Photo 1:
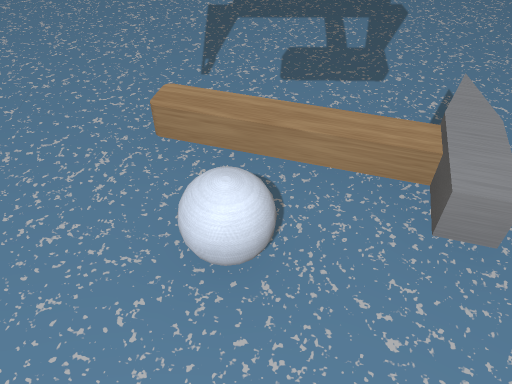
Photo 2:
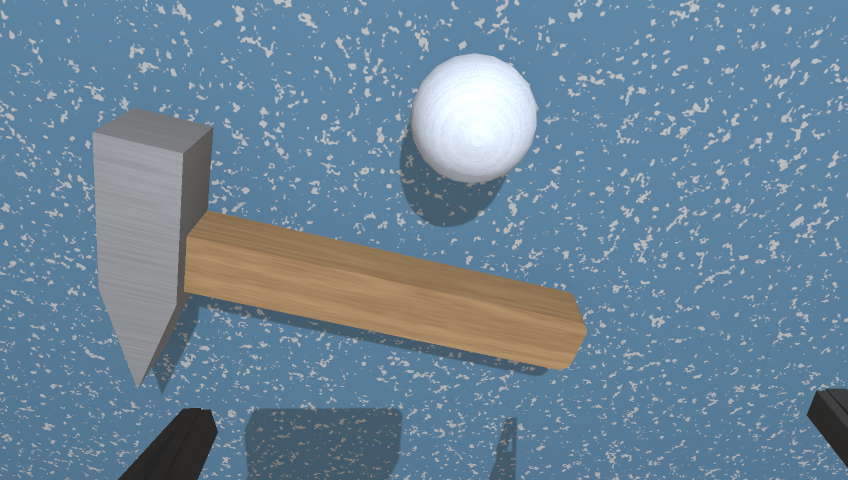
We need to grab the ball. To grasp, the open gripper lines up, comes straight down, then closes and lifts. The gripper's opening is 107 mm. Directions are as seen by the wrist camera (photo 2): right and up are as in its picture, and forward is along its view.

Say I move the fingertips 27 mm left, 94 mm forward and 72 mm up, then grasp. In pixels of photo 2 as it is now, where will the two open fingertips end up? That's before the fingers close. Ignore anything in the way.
(241, 131) and (543, 117)

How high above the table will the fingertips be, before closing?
24 mm

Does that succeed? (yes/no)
yes
